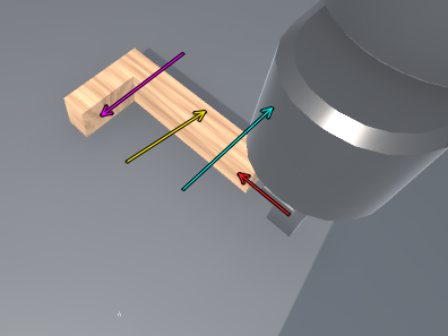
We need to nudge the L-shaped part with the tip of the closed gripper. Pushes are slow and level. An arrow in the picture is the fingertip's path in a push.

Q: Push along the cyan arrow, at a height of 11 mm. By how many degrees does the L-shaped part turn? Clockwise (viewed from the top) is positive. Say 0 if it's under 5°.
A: -45
